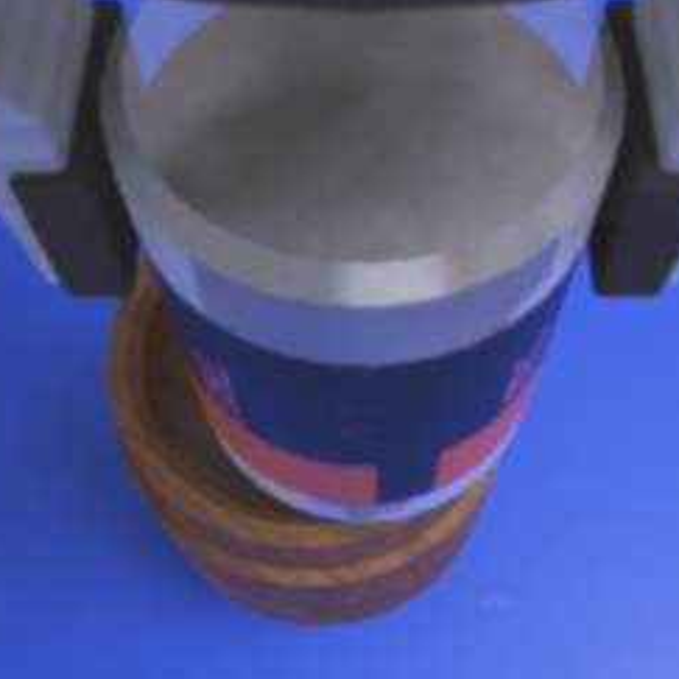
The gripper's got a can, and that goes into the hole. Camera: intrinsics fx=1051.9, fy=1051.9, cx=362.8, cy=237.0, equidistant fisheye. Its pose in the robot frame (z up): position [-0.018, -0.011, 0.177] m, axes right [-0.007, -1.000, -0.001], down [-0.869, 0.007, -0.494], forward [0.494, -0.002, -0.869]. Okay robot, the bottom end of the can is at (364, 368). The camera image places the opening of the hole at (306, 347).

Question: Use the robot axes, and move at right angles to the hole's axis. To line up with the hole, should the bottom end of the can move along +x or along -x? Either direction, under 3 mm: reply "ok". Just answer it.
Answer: +x

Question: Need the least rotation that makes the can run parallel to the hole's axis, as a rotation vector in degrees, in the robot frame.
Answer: [0, 0, 0]

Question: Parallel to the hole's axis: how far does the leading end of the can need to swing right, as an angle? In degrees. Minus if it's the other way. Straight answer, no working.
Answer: 0

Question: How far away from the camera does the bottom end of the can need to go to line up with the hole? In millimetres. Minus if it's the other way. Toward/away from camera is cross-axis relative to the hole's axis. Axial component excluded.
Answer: +6.4

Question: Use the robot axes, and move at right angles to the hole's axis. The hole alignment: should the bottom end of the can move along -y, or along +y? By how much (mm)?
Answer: 7.6 mm +y
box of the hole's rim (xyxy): [139, 202, 475, 511]
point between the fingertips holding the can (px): (363, 205)
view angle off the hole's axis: 24°
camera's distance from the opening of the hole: 13.7 cm
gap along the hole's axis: 6.9 mm
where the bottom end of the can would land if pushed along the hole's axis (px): (364, 388)
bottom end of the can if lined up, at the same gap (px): (303, 324)
